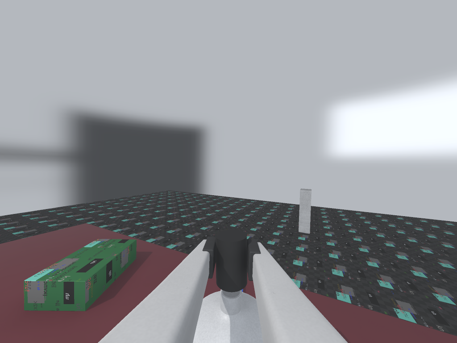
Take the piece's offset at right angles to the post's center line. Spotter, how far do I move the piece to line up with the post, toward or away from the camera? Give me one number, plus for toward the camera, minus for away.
-4 mm
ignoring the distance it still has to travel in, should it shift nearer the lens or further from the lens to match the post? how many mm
further from the lens, 4 mm
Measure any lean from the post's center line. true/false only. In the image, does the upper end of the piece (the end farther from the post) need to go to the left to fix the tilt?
false
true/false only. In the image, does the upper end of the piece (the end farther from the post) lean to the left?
true
